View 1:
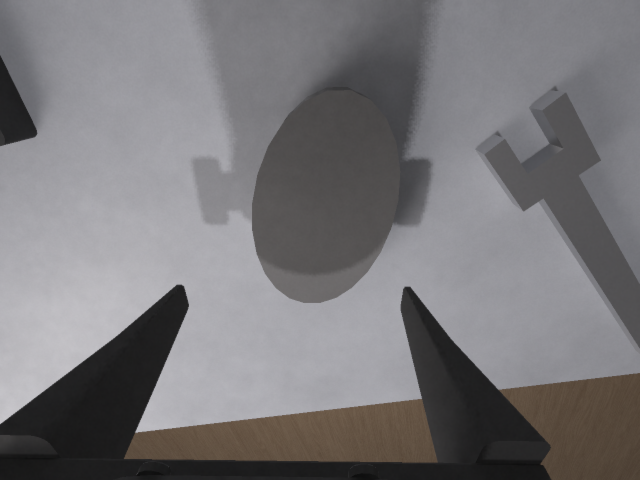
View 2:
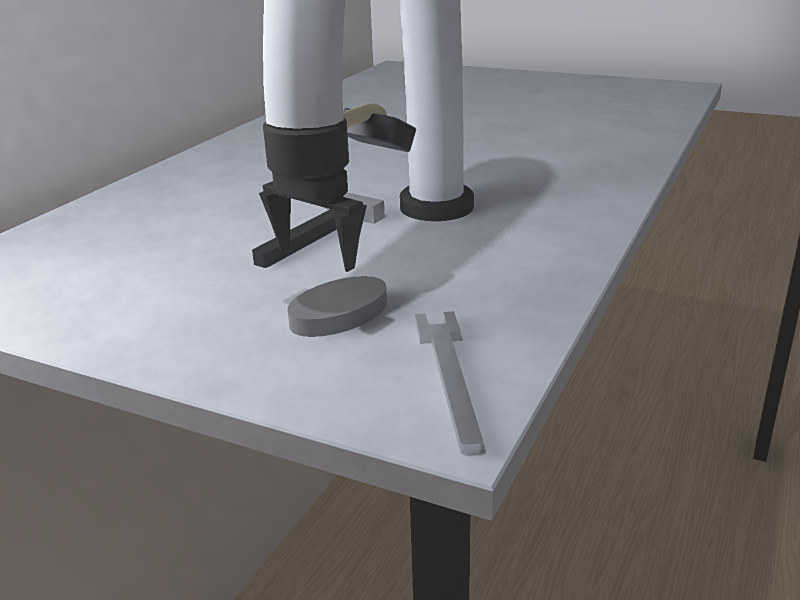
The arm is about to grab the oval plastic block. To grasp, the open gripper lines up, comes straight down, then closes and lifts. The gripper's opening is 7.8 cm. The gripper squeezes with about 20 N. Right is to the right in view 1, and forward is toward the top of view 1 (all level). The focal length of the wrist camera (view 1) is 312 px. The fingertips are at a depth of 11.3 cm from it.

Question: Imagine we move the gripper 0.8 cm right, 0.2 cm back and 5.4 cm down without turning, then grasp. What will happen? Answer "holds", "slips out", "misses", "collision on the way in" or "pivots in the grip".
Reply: holds

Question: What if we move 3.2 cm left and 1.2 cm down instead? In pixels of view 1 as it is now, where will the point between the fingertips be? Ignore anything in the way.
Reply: (215, 276)

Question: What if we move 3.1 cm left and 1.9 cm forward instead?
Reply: (197, 251)
